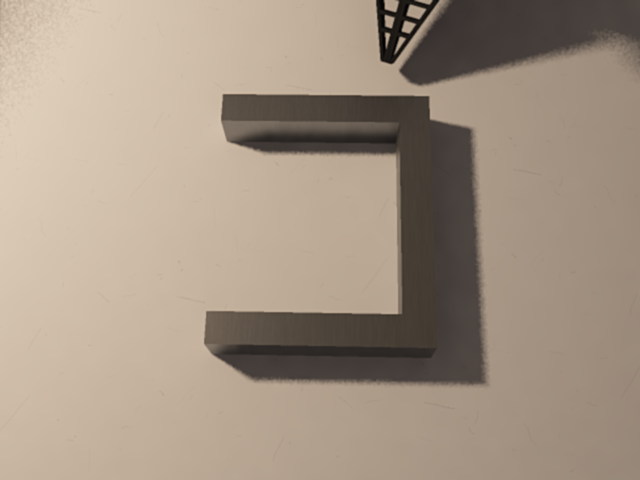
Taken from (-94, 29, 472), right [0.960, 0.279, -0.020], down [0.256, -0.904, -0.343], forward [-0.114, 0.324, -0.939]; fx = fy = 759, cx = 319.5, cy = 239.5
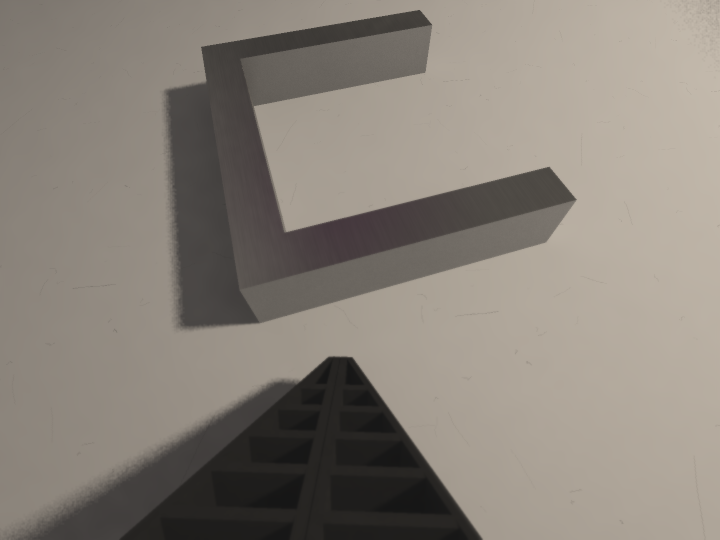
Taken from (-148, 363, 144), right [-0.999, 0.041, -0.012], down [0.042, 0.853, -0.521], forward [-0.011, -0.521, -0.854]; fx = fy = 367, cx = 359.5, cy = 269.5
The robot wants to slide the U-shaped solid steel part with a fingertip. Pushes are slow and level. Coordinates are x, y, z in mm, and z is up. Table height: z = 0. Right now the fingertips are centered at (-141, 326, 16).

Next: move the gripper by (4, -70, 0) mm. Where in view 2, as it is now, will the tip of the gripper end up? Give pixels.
(328, 218)

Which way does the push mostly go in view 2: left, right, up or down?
up

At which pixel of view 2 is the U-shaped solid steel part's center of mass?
(322, 142)

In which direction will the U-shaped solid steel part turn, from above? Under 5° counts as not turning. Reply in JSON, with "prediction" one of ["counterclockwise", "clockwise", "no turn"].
{"prediction": "no turn"}

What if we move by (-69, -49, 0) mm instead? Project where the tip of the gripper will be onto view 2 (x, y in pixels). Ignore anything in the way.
(501, 249)

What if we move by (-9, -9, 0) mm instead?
(364, 347)
